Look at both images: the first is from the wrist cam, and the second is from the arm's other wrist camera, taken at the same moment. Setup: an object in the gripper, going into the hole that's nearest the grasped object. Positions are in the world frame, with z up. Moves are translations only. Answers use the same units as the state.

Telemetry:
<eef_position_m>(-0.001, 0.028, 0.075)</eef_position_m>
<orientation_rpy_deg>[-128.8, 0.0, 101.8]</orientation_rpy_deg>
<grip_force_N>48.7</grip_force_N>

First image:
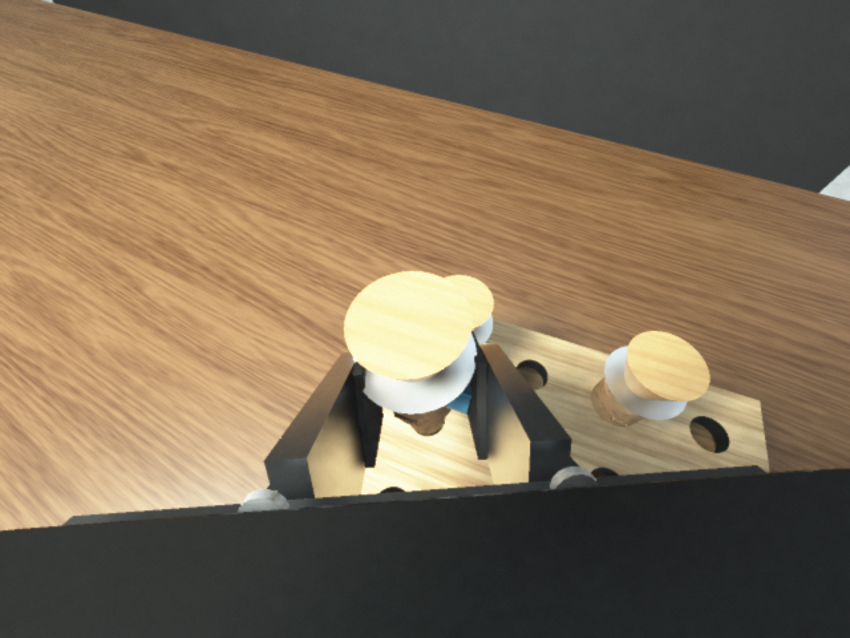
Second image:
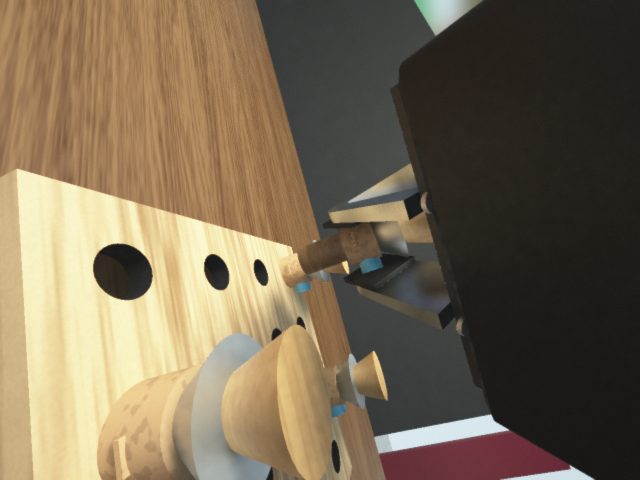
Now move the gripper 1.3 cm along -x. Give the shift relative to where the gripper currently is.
(-0.013, 0.000, 0.000)
